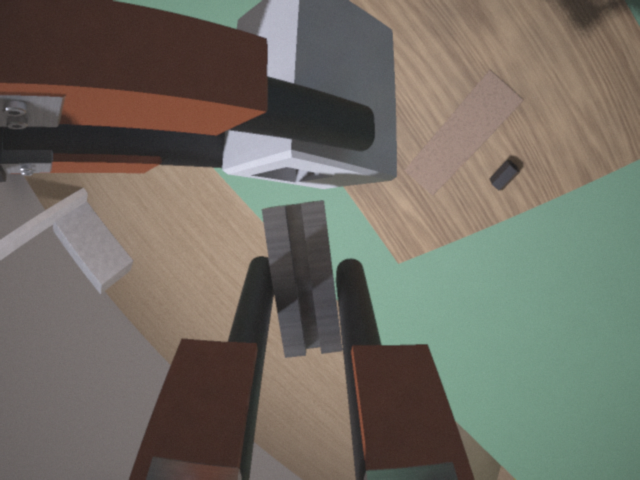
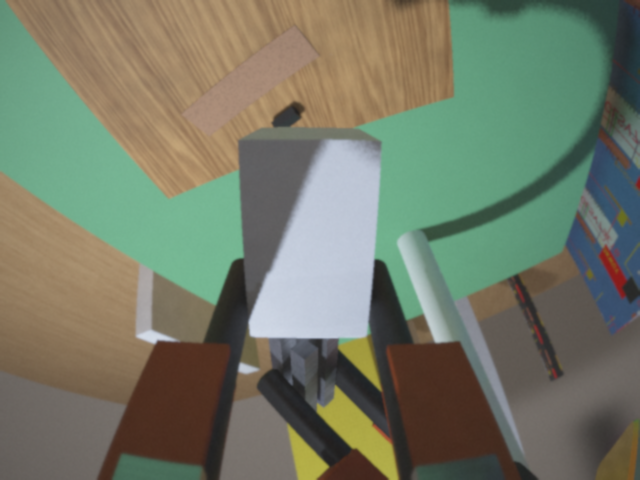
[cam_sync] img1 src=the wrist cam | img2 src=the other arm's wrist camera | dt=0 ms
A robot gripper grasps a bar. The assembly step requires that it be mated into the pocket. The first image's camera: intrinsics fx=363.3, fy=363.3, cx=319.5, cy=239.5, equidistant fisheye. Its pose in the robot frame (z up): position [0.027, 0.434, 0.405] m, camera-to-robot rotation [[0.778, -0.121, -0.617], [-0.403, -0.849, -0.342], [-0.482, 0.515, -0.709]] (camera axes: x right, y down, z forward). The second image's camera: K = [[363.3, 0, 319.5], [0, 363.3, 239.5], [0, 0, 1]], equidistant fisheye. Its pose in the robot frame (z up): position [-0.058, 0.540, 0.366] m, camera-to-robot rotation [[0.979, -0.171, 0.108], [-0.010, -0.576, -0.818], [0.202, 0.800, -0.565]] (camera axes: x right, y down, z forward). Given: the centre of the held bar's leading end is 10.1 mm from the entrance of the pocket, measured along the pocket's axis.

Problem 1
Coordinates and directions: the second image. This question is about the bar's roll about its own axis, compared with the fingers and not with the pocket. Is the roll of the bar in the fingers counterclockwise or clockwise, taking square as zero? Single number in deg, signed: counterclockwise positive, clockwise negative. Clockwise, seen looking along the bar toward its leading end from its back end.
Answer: 1.1
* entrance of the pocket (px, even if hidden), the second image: (298, 310)
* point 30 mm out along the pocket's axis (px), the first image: (289, 262)
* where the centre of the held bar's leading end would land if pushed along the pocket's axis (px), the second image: (303, 309)
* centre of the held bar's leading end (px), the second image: (303, 331)
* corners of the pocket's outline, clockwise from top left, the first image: (249, 175), (286, 166), (334, 176), (295, 182)
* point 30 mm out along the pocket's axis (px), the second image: (299, 369)
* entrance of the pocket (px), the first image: (291, 175)
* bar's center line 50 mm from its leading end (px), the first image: (313, 340)
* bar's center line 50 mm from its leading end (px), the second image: (305, 398)
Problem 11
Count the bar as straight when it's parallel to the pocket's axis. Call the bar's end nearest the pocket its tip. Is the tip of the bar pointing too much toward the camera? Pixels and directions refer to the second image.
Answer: Yes
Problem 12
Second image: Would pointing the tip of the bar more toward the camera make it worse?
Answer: Yes
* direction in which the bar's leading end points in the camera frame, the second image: [0.02, -0.84, -0.55]
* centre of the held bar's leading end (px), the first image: (294, 204)
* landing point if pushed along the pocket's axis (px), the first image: (295, 175)
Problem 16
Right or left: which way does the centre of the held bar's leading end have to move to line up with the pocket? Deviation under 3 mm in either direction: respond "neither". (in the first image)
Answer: neither
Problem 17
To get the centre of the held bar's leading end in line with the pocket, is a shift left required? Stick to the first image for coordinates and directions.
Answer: yes
